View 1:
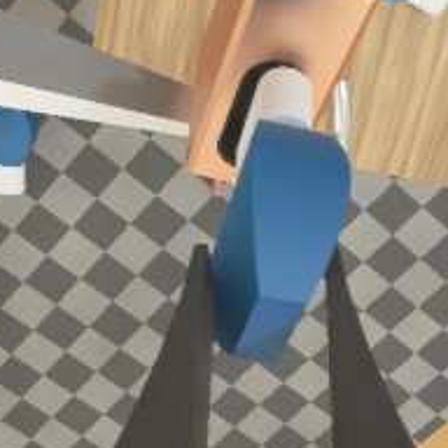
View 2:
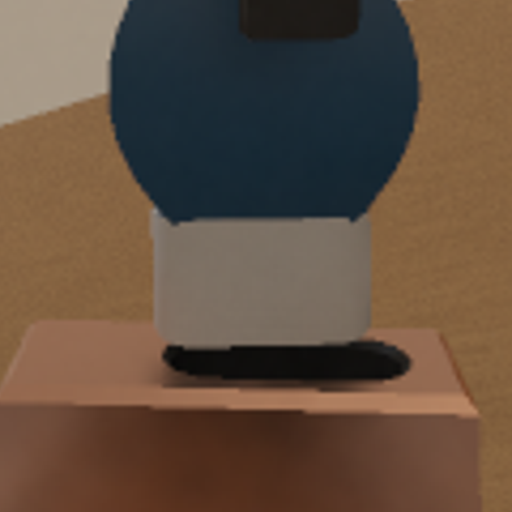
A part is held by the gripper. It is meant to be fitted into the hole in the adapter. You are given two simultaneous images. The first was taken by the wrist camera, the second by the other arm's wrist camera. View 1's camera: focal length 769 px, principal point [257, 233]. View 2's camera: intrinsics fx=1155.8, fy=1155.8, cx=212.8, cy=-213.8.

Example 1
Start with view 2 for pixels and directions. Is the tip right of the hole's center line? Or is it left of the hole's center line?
Left

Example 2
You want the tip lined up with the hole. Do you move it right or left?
Right

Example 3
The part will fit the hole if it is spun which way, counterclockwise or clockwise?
clockwise

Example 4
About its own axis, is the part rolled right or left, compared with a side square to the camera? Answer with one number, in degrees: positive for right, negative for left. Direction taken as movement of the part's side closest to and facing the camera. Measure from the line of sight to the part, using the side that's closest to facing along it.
+4

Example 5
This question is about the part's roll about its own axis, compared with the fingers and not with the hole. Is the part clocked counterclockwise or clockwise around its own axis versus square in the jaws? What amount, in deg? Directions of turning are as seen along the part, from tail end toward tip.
19° clockwise

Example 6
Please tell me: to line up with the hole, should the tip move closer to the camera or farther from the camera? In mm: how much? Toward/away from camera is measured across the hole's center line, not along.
1.6 mm closer
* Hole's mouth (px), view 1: [260, 119]
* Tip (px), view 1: [272, 119]
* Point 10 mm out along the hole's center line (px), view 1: [260, 151]
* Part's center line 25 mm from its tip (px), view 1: [270, 205]
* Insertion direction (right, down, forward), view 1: [0.02, -0.77, 0.64]
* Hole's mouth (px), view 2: [286, 357]
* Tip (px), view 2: [263, 329]
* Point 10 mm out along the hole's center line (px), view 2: [287, 276]
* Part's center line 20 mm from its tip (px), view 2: [260, 173]
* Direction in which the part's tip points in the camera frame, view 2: [0.01, 1.00, -0.08]
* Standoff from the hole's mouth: 2.7 mm
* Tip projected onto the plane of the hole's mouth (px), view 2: [262, 351]
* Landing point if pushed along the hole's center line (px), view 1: [272, 110]

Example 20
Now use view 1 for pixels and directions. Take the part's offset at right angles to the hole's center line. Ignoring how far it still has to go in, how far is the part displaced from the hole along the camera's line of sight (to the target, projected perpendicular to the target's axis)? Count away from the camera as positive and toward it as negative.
-2.4 mm

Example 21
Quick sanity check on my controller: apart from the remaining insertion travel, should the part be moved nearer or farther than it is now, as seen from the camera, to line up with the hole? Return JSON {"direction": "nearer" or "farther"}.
{"direction": "farther"}

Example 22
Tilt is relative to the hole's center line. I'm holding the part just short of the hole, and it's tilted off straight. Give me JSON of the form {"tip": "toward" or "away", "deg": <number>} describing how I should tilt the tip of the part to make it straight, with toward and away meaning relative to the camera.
{"tip": "toward", "deg": 2}

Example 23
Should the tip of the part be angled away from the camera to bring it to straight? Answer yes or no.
no
